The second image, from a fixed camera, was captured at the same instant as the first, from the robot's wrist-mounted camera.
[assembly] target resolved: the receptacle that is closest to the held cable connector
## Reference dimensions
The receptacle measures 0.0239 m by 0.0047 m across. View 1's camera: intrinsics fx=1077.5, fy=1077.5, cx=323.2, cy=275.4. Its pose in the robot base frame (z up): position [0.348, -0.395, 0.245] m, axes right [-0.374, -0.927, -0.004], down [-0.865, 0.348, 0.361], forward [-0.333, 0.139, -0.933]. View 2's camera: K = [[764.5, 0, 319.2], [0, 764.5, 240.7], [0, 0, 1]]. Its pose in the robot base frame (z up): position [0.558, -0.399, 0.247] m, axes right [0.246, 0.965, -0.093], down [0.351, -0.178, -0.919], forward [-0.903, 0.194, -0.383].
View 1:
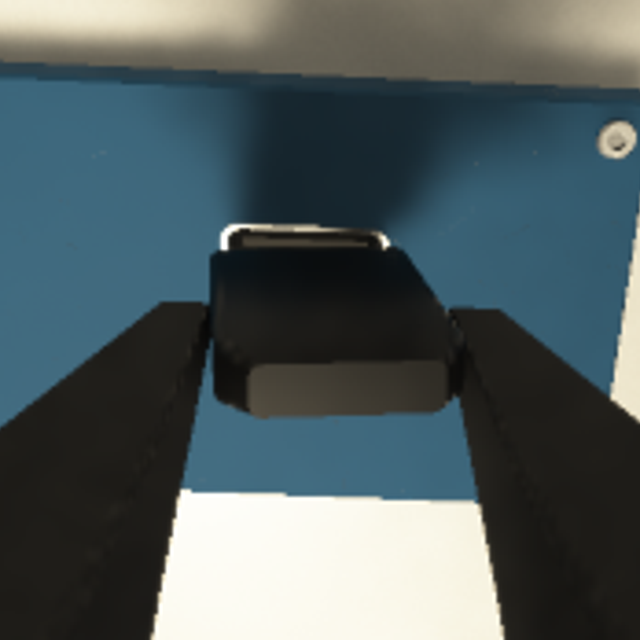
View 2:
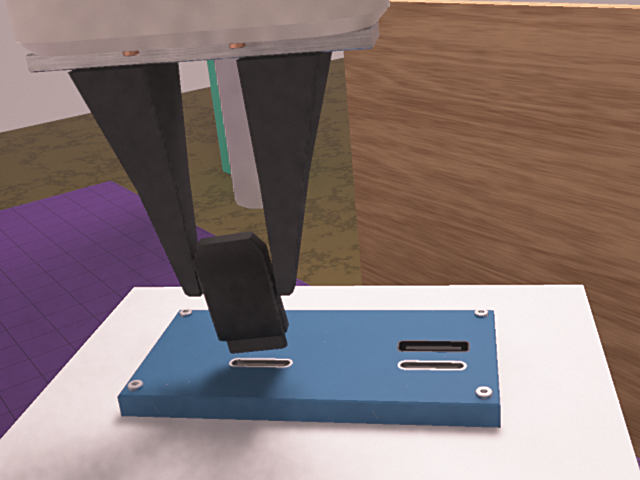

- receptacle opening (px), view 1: (304, 245)
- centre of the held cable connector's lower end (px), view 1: (303, 260)
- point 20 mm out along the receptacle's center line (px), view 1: (301, 295)
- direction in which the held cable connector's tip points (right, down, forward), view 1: [-0.11, -0.29, 0.95]
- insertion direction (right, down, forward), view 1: [0.00, -0.36, 0.93]
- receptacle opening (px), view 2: (260, 362)
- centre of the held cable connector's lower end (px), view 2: (258, 348)
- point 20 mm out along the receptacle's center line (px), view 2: (254, 317)
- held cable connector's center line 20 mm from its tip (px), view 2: (245, 305)
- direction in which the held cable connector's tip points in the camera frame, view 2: [0.22, 0.88, 0.43]
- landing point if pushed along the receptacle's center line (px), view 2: (260, 362)
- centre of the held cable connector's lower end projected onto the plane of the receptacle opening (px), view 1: (304, 245)
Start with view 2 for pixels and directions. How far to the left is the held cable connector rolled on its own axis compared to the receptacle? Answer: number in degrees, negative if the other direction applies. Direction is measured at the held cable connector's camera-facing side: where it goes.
-1
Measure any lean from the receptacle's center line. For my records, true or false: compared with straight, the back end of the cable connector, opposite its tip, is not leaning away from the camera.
True
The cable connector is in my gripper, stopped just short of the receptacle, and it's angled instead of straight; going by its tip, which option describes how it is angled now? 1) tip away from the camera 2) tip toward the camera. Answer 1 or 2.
1
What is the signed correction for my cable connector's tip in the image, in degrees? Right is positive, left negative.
-8°
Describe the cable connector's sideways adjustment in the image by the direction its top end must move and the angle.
Right, 8°
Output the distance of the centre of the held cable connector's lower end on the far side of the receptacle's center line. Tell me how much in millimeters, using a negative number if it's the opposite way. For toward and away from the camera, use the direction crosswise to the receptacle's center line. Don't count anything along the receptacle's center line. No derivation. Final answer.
0.0
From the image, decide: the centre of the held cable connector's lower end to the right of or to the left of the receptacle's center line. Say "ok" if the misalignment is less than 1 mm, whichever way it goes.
ok
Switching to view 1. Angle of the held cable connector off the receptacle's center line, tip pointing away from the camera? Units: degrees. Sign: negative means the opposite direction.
5
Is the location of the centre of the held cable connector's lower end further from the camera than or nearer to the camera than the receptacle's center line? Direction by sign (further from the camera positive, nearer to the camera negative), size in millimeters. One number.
0.0
